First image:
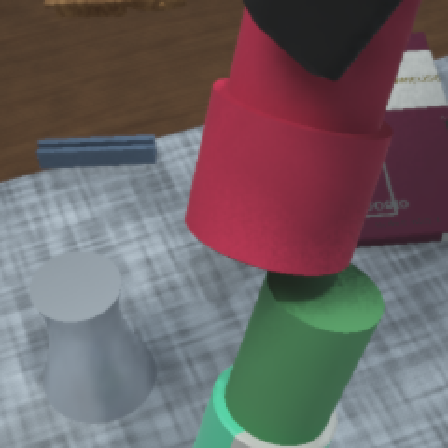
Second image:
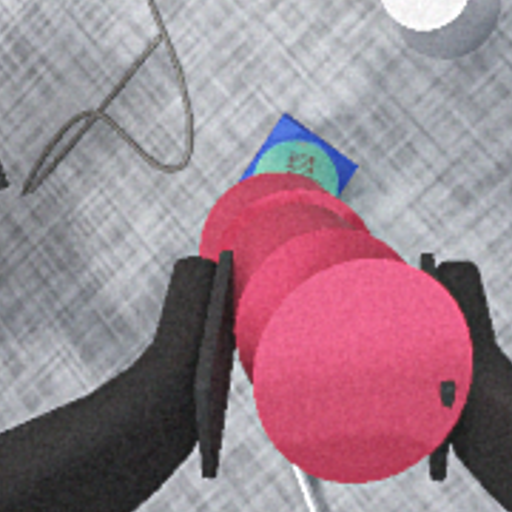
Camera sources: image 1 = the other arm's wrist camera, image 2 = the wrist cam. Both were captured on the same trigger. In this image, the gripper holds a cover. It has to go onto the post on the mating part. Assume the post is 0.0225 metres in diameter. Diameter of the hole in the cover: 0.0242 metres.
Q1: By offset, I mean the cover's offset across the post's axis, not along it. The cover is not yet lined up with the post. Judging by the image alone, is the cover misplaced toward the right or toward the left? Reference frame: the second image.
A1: Toward the left
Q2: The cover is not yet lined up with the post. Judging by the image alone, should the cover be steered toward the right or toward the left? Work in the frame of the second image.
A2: Toward the right
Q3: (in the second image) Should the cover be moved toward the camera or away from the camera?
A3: away from the camera
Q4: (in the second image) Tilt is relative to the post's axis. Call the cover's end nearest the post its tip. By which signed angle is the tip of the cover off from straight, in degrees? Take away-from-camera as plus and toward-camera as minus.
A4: +8°
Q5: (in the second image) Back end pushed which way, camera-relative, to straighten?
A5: Away from the camera.
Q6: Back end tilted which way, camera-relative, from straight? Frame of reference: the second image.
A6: Toward the camera.
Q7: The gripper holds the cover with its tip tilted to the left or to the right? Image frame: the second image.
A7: The tip is tilted to the left.
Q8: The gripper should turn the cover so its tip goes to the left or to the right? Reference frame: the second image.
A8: So the tip goes to the right.
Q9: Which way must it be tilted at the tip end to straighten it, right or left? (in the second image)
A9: right
